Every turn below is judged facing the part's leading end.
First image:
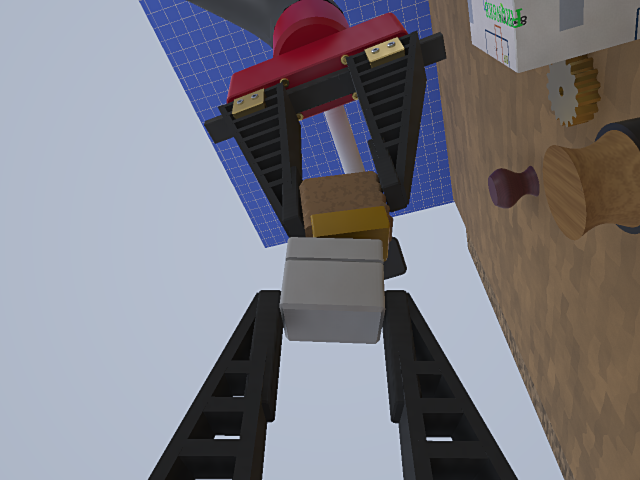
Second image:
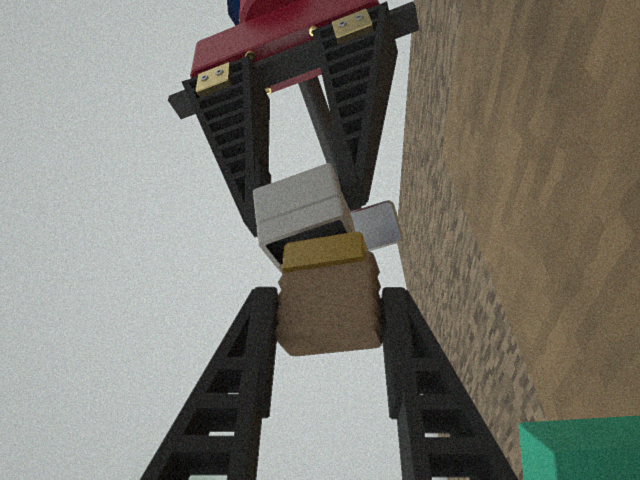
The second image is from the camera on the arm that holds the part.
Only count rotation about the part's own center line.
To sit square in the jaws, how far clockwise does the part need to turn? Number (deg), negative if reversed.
-16
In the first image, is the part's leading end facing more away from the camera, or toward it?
Toward
